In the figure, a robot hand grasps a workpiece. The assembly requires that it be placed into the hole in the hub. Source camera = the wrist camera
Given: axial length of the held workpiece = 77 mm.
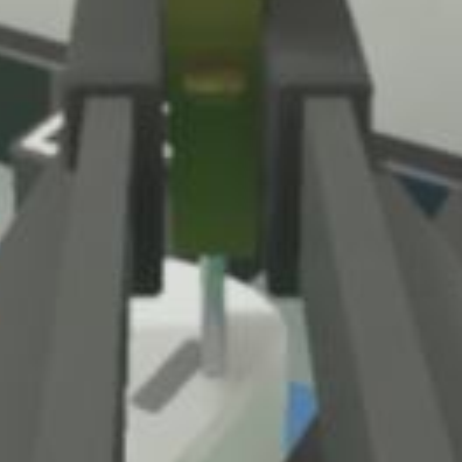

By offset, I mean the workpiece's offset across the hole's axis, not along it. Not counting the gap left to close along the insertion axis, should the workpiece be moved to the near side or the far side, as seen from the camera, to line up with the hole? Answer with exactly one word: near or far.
near
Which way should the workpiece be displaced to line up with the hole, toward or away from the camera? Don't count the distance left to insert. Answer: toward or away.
toward
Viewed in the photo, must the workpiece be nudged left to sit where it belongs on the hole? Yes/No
Yes
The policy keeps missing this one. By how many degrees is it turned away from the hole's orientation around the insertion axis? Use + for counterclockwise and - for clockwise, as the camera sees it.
32°
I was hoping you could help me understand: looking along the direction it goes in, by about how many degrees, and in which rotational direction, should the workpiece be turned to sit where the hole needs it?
32° clockwise
